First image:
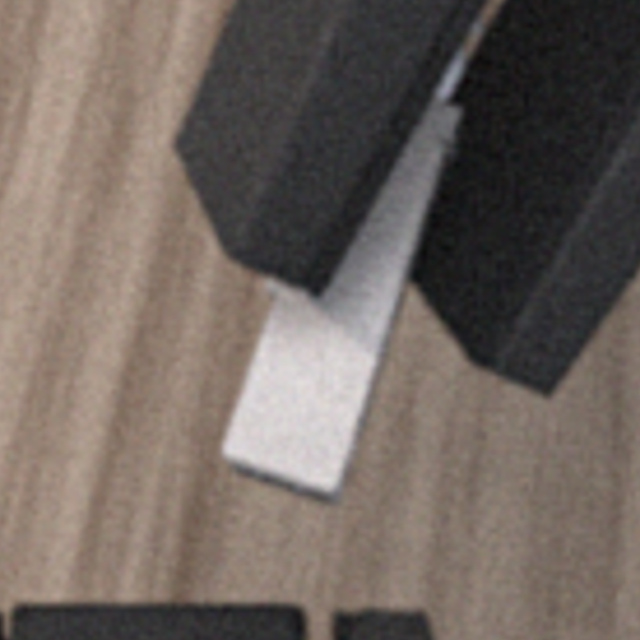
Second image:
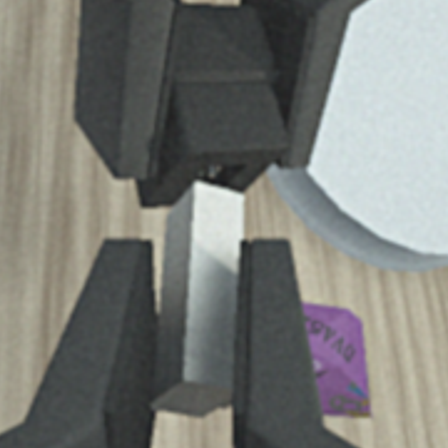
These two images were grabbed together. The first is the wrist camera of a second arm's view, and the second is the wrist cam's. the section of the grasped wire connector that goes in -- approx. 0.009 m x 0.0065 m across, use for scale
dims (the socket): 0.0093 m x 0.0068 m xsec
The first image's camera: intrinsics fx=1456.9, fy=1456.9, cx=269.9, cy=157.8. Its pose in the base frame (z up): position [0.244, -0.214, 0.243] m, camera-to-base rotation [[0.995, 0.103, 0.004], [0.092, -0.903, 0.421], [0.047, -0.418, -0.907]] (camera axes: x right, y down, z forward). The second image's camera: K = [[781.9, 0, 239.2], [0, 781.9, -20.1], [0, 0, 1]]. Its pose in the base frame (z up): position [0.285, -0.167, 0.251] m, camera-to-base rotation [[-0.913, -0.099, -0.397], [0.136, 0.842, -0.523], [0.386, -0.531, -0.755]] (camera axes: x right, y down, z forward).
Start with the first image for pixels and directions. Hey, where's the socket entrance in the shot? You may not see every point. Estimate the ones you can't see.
(170, 610)
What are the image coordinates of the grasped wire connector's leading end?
(281, 484)
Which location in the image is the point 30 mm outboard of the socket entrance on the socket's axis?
(182, 150)
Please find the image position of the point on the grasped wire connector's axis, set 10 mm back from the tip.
(335, 320)
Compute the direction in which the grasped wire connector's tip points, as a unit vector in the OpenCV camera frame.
[-0.32, 0.91, -0.27]
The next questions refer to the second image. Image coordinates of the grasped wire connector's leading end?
(204, 203)
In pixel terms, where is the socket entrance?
(213, 179)
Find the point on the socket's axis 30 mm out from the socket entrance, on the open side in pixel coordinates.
(271, 409)
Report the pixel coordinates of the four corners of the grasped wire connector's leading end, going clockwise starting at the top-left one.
(196, 180), (243, 193), (211, 224), (166, 212)
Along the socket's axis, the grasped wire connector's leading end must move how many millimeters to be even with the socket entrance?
6.6 mm
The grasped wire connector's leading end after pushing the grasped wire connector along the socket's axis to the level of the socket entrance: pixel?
(192, 155)
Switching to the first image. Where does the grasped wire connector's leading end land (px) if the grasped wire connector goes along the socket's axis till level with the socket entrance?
(281, 604)
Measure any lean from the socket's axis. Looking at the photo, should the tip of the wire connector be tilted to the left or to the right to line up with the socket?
To the right.
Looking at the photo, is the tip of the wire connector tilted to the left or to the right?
To the left.
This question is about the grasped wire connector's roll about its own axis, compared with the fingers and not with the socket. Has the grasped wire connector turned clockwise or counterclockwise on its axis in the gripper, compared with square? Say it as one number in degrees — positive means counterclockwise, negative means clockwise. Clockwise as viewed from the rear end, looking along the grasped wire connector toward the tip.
-29
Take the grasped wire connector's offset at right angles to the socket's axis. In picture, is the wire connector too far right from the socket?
Yes
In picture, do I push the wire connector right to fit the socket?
No
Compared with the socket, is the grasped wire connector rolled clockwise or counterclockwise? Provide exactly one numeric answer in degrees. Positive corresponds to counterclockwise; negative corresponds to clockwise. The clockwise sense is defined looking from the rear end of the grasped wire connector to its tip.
-3
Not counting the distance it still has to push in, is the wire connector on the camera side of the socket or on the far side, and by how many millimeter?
On the camera side, 8.7 mm.
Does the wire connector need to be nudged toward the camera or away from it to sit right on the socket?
Away from it
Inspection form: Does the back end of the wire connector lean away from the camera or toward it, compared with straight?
The back end leans 4° toward the camera.
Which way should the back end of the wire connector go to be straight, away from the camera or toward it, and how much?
Away from the camera, 4 degrees.
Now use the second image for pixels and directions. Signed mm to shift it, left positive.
-2.0 mm
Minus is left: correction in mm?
2.0 mm
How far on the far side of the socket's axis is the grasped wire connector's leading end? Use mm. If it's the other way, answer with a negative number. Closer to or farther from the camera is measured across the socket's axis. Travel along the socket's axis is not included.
-10.7
